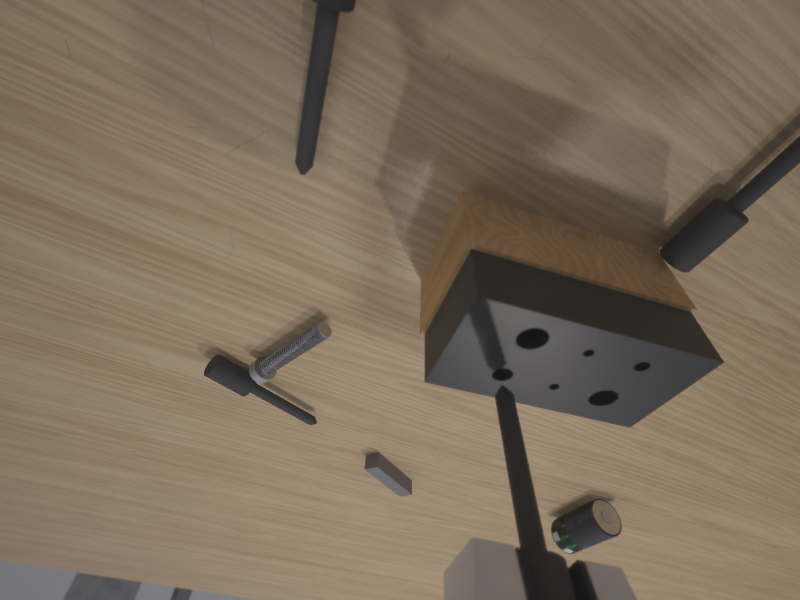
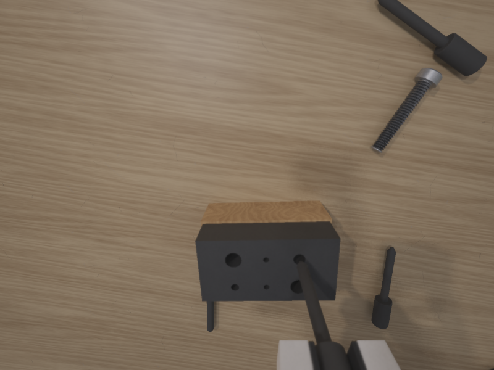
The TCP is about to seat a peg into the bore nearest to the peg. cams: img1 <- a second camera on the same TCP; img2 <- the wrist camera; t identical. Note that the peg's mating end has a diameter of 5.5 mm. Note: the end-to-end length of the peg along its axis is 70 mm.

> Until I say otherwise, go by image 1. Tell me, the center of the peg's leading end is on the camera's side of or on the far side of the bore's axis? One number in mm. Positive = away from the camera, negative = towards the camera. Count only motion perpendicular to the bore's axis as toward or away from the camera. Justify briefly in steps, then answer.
Image 1: tip at (502, 387), bore at (502, 374)
Image 2: tip at (300, 262), bore at (299, 259)
Let g be the gap along the axis, d the offset away from image 1's camera, and s the offset to the right in image 1
s ≈ -0.6 mm
In image 1 it looks 3.7 mm out along the axis: 0.82 g + 0.58 d = 3.7
In image 2 it looks 1.5 mm out along the axis: 0.58 g - 0.78 d + 0.24 s = 1.5
Solving: g = 3.9 mm, d = 0.8 mm
Answer: 0.8
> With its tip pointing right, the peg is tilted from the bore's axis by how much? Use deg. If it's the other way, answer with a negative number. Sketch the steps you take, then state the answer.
Tip at (502, 387)
50 mm back along its center line: (539, 580)
If it were straight, that would be at (534, 587)
The difference has a component of 5.9 px right
At about 4.98 px/mm, that's 5.9 / 4.98 = 1.2 mm
Its back end leans asin(1.2 / 50) = 1° that way, so its tip points left
Answer: -1
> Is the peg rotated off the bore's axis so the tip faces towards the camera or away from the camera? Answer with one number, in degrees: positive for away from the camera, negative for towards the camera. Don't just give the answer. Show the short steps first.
Tip at (502, 387)
50 mm back along its center line: (539, 580)
If it were straight, that would be at (534, 587)
The difference has a component of 5.4 px towards the camera
At about 1.18 px/mm, that's 5.4 / 1.18 = 4.6 mm
Its back end leans asin(4.6 / 50) = 5° that way, so its tip points away from the camera
Answer: 5
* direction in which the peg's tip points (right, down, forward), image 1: [0.05, -0.62, 0.78]
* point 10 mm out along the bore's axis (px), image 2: (302, 271)
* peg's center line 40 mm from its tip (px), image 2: (321, 334)
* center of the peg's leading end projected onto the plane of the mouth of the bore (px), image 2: (299, 257)
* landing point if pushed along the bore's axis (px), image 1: (500, 376)
